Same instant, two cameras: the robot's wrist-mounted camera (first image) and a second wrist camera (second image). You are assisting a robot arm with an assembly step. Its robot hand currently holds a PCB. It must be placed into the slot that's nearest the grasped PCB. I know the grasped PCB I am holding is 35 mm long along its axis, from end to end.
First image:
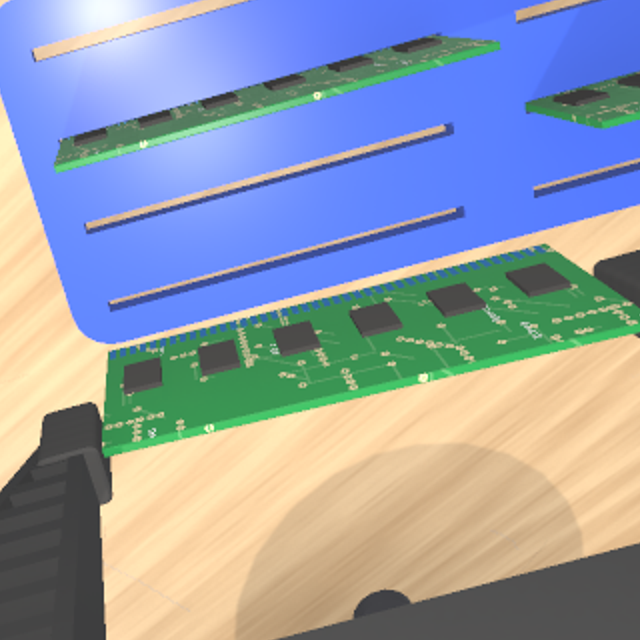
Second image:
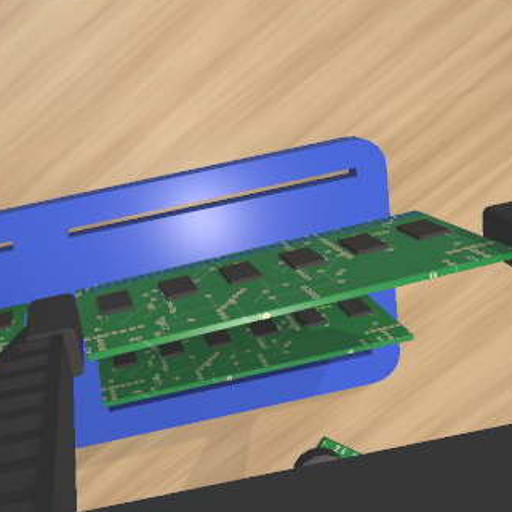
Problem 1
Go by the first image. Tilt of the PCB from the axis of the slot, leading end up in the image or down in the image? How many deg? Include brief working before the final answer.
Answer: Leading end at (321, 302)
30 mm back along its center line: (361, 375)
If it were straight, that would be at (369, 367)
The difference has a component of 8.7 px down in the image
At about 5.79 px/mm, that's 8.7 / 5.79 = 1.5 mm
Its back end leans asin(1.5 / 30) = 3° that way, so its leading end points up in the image
Answer: 3° up
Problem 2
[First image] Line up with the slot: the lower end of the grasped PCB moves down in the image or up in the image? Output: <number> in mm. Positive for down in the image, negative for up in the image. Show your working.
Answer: Leading end at (321, 302), slot at (284, 259)
Gap along the axis ≈ 36.4 mm
Pushed straight in, it lands at (282, 249)
Its miss has a component of 10.5 px up in the image
Scale that way ≈ 4.08 px/mm
Offset = 10.5 / 4.08 = 2.6 mm
Answer: 2.6
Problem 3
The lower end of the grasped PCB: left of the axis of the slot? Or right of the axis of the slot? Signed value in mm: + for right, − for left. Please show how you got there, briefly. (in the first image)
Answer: Leading end at (321, 302), slot at (284, 259)
Gap along the axis ≈ 36.4 mm
Pushed straight in, it lands at (282, 249)
Its miss has a component of 2.8 px left
Scale that way ≈ 4.21 px/mm
Offset = 2.8 / 4.21 = 0.7 mm
Answer: -0.7
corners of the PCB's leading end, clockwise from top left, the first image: (117, 348), (534, 245), (534, 253), (120, 355)
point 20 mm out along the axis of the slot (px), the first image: (304, 287)
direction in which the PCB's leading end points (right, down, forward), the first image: [0.00, -0.39, 0.92]
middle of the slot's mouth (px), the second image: (212, 202)
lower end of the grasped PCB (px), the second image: (248, 252)
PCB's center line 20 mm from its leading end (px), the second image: (278, 279)
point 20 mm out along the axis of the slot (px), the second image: (229, 222)
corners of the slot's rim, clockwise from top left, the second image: (69, 228), (353, 168), (353, 177), (71, 237)
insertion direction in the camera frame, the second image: [-0.08, -0.29, 0.95]
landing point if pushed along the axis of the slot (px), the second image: (213, 211)
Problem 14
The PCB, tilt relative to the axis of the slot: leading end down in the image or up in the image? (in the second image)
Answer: down
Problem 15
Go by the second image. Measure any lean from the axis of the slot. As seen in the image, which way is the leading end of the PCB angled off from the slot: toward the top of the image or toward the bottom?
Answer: bottom
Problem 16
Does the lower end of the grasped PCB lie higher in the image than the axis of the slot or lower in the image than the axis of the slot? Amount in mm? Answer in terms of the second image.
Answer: 2.6 mm lower
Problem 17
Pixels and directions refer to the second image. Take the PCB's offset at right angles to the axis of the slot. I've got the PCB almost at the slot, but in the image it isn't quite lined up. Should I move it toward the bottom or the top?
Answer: top
